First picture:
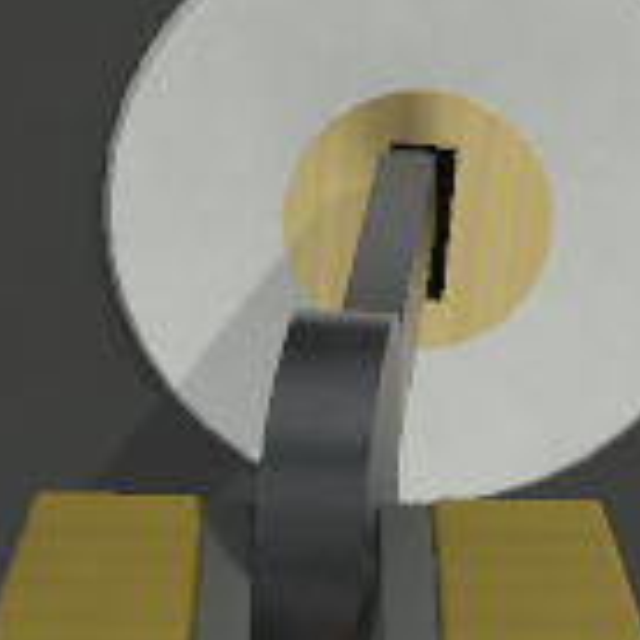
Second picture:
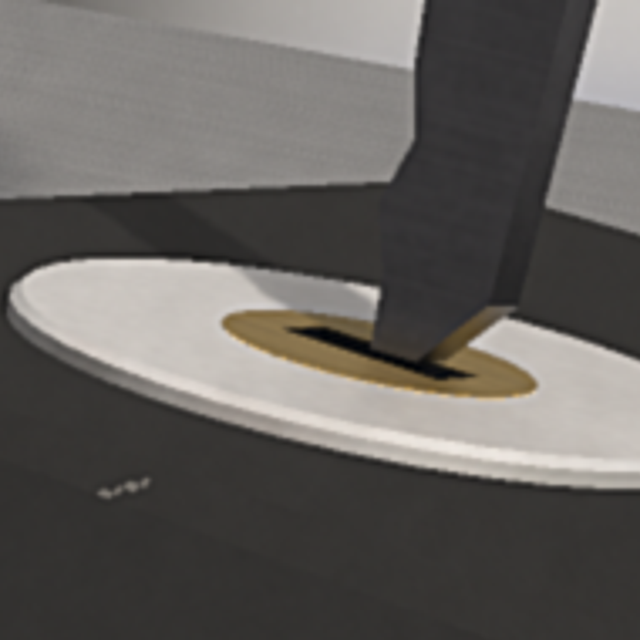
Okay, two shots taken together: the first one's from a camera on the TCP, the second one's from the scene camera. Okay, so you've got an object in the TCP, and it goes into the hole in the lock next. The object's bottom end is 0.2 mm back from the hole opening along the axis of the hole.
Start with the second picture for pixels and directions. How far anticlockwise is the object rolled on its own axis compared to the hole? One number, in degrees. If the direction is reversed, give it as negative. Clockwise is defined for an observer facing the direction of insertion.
3
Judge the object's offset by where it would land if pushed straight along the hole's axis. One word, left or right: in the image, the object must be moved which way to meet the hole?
left
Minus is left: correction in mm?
-1.2 mm
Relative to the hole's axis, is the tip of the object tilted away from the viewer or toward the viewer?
toward
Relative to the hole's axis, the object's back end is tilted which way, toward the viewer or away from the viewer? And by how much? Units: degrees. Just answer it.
3° away
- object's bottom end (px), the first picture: (409, 203)
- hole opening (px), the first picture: (417, 223)
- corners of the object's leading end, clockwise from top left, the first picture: (383, 180), (436, 182), (435, 225), (382, 223)
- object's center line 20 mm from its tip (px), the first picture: (373, 376)
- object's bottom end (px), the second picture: (408, 354)
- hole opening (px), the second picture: (378, 353)
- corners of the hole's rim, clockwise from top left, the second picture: (278, 329), (322, 326), (480, 377), (437, 382)
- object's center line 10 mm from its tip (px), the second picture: (468, 119)
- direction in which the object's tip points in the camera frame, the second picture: [-0.19, 0.95, 0.27]
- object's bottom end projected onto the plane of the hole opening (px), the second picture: (406, 360)
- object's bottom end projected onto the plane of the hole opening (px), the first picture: (409, 201)
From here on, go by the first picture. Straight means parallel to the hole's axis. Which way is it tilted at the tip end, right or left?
right
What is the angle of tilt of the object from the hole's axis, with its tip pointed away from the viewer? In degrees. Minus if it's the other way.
-1
